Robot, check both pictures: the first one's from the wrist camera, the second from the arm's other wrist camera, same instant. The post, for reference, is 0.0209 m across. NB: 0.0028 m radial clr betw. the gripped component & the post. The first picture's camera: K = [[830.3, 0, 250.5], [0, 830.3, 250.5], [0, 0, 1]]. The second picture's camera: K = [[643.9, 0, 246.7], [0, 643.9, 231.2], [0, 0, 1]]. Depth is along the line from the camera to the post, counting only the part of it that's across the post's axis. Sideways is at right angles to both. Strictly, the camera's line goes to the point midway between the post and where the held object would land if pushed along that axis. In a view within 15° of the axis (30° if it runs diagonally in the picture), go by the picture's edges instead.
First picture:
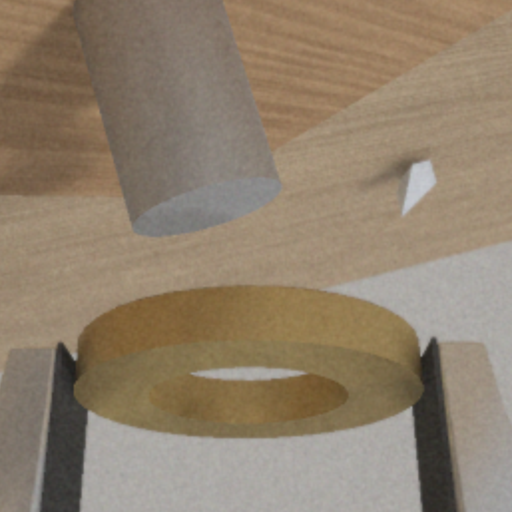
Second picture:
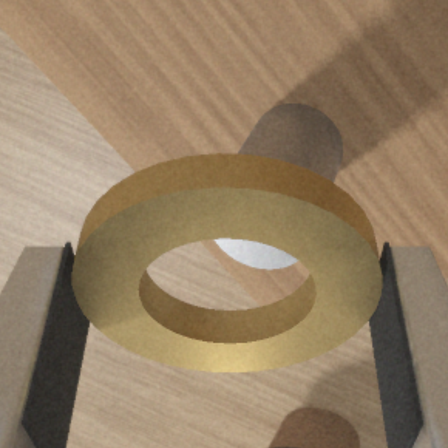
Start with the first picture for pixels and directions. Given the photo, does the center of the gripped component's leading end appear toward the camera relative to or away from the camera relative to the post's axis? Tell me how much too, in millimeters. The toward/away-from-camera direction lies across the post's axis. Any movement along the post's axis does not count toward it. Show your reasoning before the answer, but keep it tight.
The first picture: leading end at (248, 351), post at (207, 208)
The second picture: leading end at (228, 262), post at (259, 223)
Let g be the gap along the axis, d the offset away from the first picture's camera, and s the offset to the right in the first picture
s ≈ -0.3 mm
In the first picture it looks 20.1 mm out along the axis: 0.97 g + 0.26 d = 20.1
In the second picture it looks 7.5 mm out along the axis: 0.59 g - 0.75 d + 0.29 s = 7.5
Solving: g = 19.4 mm, d = 5.1 mm
Answer: away, 5.1 mm
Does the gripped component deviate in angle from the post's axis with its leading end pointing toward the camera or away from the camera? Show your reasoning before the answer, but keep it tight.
If it were straight, the gripped component would be seen about 85° from end-on
It's seen about 71° from end-on
Its rear end leans 85 - 71 = 14° toward the camera, so its leading end points away from the camera
Answer: away
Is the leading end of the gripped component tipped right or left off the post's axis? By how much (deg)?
right, 16 degrees
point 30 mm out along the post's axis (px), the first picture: (273, 427)
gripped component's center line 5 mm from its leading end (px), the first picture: (248, 387)
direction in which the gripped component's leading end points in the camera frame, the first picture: [-0.01, -0.90, 0.44]
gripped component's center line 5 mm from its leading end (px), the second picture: (227, 288)
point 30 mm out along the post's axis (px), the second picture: (205, 332)
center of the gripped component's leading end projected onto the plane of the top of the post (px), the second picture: (260, 199)
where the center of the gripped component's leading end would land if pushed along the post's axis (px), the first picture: (208, 218)
